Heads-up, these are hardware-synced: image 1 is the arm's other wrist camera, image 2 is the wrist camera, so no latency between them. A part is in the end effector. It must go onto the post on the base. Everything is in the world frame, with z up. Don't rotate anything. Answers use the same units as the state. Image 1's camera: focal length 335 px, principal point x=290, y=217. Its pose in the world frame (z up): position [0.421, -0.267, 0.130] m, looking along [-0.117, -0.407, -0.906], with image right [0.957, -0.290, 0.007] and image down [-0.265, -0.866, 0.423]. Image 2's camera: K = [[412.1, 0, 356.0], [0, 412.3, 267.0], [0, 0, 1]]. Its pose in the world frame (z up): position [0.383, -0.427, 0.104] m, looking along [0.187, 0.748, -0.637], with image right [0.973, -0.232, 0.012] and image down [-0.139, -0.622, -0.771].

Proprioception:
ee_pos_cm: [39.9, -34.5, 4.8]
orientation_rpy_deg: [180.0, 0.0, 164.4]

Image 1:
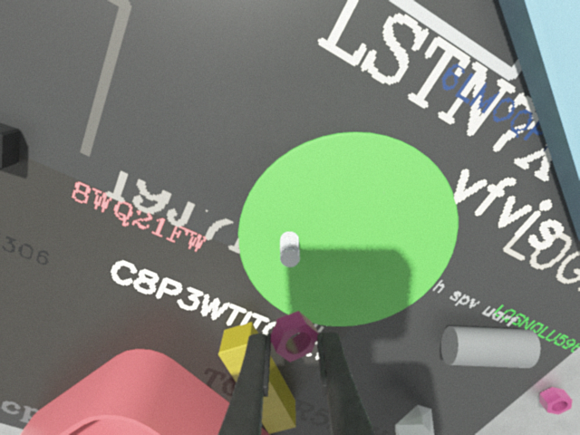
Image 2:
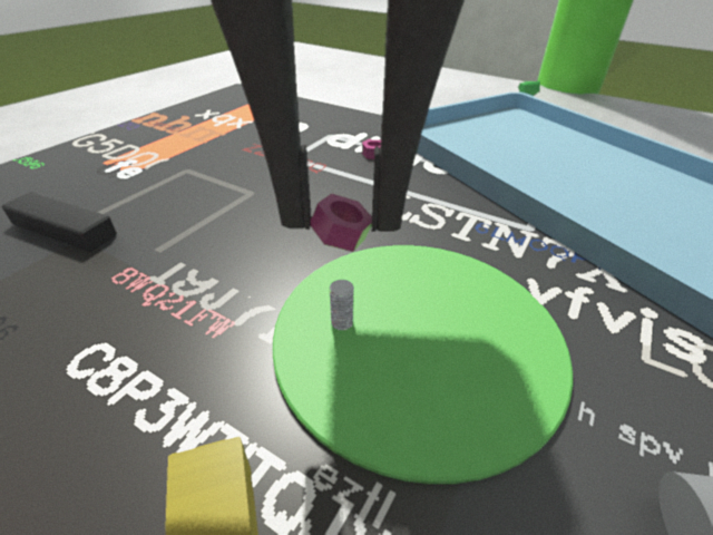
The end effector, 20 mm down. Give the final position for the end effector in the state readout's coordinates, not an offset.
[39.9, -34.5, 2.8]
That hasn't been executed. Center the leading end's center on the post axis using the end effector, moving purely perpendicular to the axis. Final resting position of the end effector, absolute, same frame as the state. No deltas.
[40.2, -33.6, 4.8]
